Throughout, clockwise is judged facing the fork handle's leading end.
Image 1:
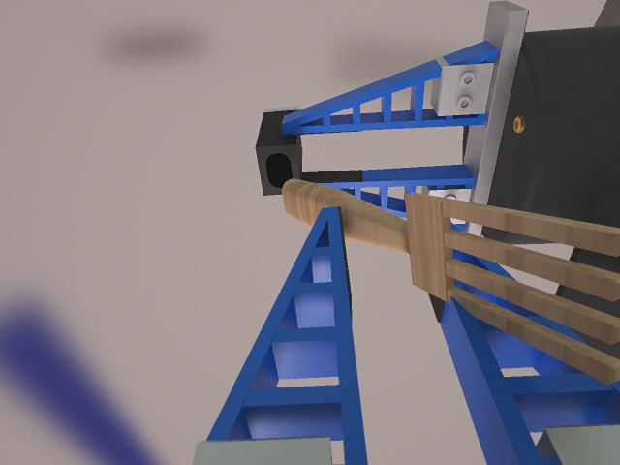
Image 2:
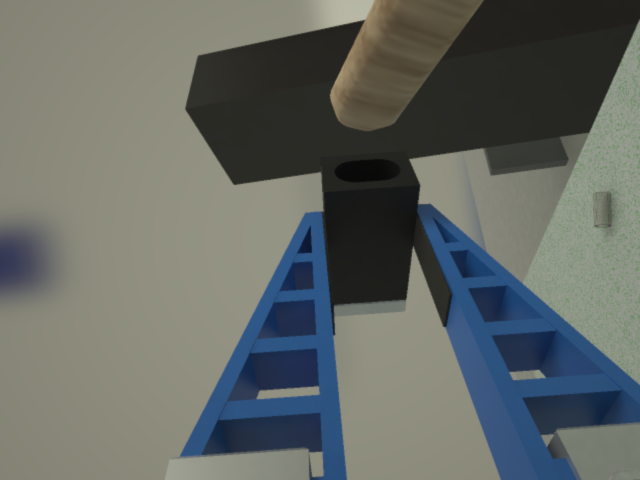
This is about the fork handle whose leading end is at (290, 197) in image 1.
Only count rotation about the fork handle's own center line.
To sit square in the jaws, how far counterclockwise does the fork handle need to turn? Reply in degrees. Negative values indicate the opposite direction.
5
